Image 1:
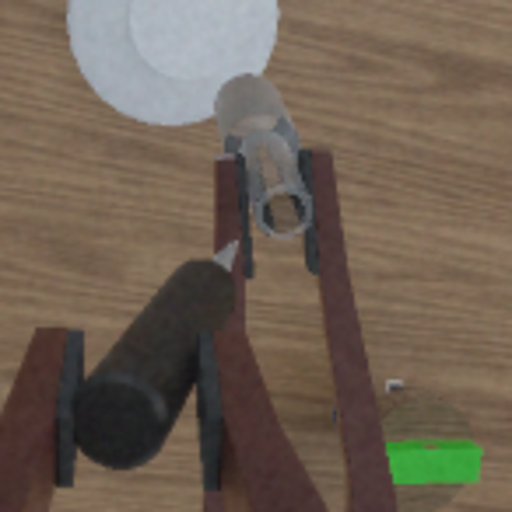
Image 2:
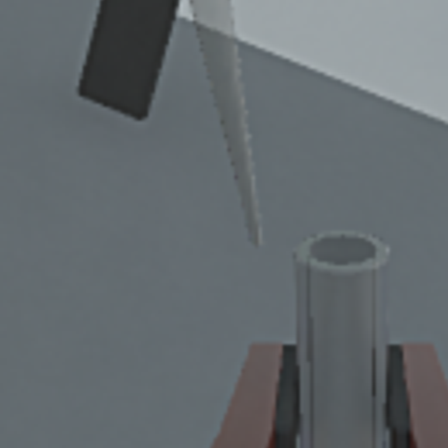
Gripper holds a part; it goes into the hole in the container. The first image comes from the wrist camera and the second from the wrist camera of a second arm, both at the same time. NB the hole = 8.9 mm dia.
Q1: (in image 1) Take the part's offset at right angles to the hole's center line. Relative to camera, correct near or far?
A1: Near

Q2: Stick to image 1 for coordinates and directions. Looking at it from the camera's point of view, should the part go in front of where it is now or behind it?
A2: front

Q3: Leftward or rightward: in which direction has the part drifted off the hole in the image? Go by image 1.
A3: Leftward

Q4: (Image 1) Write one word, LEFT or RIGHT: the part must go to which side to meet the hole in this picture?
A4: RIGHT

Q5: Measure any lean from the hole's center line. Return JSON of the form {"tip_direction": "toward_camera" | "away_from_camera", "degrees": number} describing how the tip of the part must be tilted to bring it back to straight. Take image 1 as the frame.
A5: {"tip_direction": "toward_camera", "degrees": 10}

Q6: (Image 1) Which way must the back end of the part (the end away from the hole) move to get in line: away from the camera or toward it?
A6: Away from the camera

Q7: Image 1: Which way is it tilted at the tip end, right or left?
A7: right

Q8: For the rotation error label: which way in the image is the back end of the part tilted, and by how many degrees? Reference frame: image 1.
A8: Left, 8°

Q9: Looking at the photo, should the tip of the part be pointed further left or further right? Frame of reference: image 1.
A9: It should be pointed further left.
